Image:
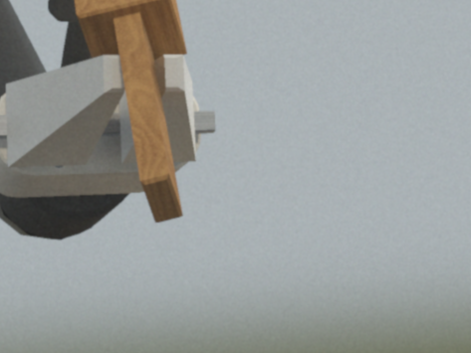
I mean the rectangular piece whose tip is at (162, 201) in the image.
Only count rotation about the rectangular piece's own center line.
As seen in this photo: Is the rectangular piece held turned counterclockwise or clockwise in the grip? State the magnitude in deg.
19° counterclockwise

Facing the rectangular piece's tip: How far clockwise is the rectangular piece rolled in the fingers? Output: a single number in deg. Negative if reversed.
-19

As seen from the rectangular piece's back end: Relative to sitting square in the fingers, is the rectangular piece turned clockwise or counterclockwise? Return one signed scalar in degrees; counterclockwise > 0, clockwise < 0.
-19

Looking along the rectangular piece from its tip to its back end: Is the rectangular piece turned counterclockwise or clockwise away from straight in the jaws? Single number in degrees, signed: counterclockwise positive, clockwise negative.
+19
